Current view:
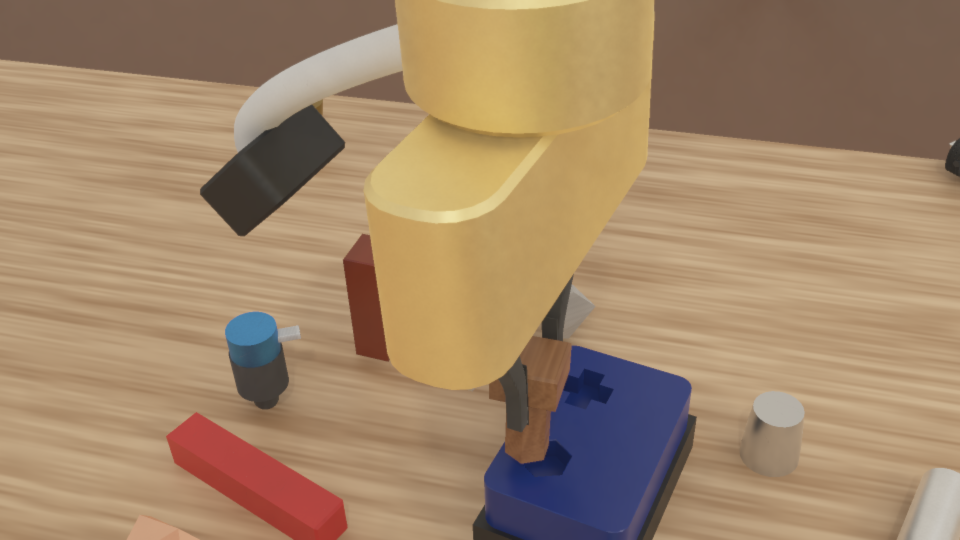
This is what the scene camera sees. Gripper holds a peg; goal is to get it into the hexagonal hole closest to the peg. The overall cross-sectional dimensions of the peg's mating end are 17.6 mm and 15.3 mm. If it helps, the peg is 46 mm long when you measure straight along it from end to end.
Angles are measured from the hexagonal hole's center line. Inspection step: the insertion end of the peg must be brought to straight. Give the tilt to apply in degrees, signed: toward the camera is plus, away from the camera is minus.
-5.1°
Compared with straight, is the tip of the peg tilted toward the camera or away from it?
The tip is tilted 5.1° toward the camera.
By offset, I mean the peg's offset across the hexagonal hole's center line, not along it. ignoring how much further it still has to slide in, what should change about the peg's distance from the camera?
make it farther
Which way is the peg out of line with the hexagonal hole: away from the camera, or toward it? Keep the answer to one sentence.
It is out of line toward the camera.
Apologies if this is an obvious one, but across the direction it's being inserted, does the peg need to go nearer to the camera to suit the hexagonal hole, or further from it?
further
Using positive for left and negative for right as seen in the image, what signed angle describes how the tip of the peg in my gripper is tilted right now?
2.2°
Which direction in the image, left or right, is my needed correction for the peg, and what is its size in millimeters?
Right, 7.3 mm
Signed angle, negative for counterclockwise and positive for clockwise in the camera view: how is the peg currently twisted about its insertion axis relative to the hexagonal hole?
-10.2°
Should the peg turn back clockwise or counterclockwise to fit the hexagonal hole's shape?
clockwise
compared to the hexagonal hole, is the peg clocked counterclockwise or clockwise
counterclockwise
